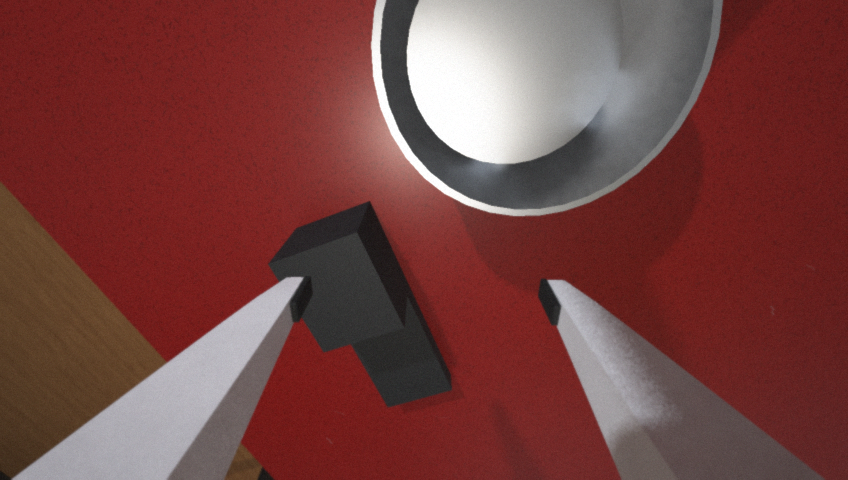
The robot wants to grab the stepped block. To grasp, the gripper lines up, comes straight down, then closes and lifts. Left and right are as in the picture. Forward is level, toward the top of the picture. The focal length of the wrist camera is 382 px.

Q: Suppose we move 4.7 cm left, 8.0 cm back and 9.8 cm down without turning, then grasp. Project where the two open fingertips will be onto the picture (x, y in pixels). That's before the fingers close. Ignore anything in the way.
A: (297, 307) and (415, 309)

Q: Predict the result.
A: It's held firmly, and lifts cleanly.
